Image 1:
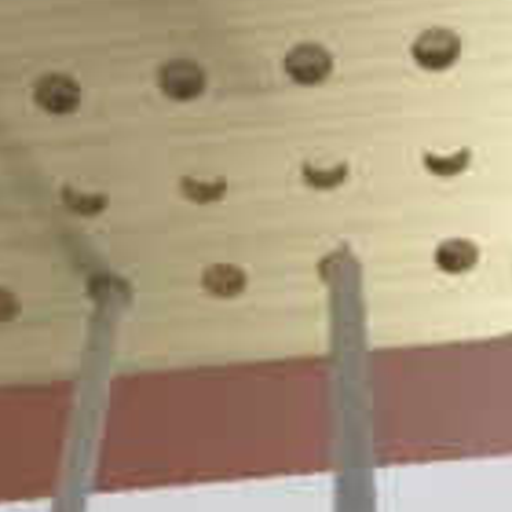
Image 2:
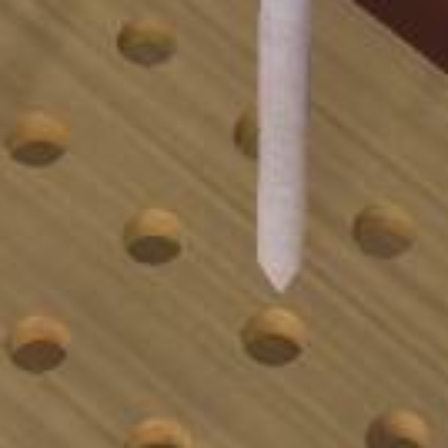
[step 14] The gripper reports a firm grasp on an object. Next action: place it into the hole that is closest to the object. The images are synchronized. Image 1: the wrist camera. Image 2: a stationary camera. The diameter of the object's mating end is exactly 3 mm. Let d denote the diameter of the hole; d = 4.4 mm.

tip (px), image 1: (344, 241)
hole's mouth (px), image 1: (324, 171)
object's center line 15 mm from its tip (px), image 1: (348, 355)
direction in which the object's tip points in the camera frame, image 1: [0.00, -0.56, 0.83]
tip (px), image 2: (280, 289)
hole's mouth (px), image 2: (273, 337)
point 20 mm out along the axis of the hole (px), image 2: (275, 185)
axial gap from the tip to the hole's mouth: 10 mm
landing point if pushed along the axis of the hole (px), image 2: (278, 361)
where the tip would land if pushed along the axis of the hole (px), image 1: (341, 178)
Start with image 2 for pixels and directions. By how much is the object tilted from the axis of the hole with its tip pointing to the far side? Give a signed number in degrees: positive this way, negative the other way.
0
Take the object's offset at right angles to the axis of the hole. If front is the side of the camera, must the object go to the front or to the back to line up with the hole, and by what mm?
To the back, 2 mm.
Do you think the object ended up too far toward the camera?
Yes
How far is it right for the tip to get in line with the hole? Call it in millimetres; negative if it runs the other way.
0
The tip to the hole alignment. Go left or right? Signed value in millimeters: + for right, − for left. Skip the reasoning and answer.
0
